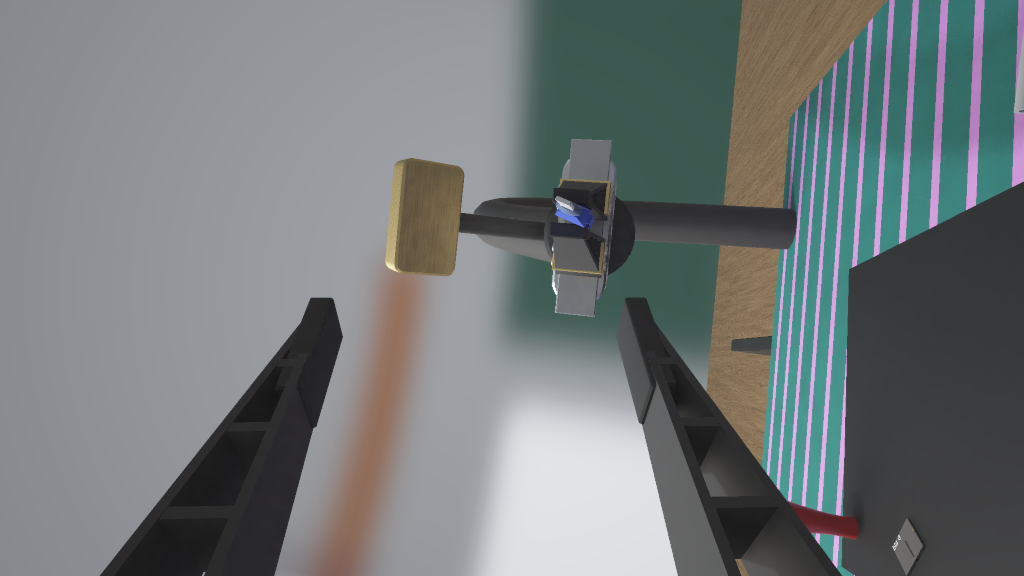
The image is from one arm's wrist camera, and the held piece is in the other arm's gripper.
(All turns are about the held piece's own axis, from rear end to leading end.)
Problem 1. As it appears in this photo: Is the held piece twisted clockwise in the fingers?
Yes
